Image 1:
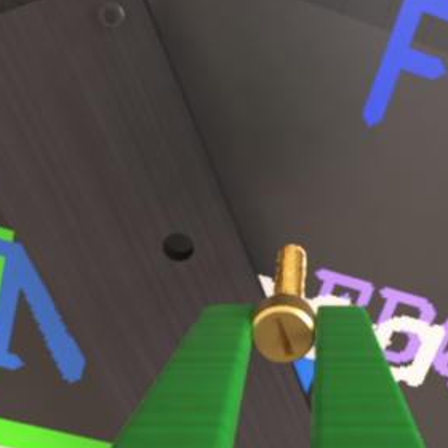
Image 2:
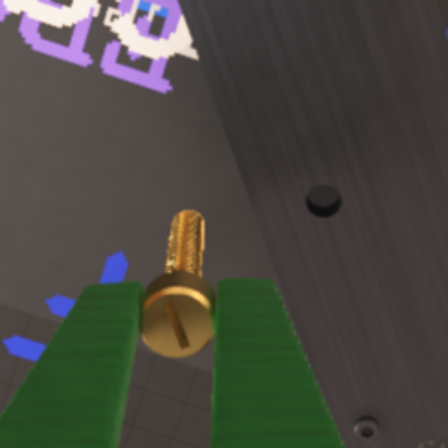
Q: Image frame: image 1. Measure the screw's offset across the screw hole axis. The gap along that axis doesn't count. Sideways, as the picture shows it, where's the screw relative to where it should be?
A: Too far right
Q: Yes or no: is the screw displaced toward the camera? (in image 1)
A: Yes
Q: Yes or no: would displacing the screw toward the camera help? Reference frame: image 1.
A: No
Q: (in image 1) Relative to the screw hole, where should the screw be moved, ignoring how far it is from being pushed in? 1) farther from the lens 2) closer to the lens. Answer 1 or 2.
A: 1
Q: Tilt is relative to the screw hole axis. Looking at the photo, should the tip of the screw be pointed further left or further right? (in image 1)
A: It should be pointed further left.
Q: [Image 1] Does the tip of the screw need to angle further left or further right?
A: Further left
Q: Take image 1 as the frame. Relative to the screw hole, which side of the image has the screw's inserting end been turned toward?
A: Right
